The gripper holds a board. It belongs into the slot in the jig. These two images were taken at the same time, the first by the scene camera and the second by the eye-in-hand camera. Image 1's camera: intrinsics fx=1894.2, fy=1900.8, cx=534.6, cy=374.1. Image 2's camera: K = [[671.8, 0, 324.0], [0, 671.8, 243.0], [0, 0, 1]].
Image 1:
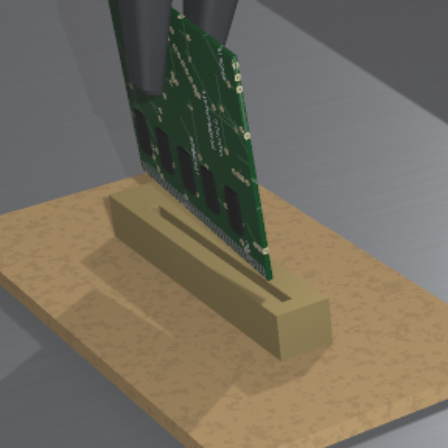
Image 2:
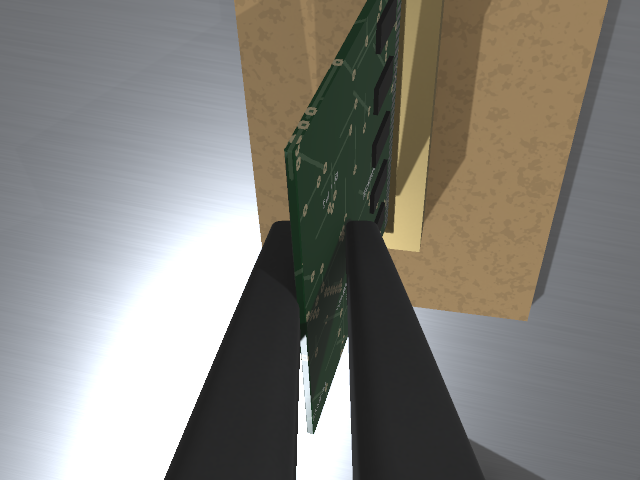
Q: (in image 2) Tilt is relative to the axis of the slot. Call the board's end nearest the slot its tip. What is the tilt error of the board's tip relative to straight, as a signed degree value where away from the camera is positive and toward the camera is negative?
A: -6°

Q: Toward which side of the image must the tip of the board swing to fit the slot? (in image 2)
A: Left

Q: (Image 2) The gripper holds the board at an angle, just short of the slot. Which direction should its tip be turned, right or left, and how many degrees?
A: Left, 5 degrees

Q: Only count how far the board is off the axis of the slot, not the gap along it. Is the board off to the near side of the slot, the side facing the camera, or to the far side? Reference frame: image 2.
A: near
